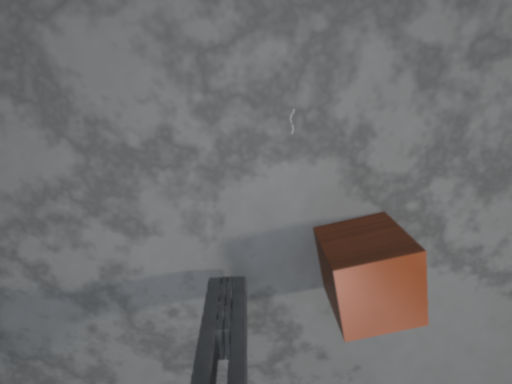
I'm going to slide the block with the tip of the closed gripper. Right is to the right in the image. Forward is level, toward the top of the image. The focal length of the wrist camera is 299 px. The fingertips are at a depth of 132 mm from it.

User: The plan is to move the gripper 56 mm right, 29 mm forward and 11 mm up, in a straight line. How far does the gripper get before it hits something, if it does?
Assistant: About 36 mm

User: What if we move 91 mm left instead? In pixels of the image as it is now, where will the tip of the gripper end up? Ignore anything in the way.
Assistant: (16, 294)

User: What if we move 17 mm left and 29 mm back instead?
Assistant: (193, 340)
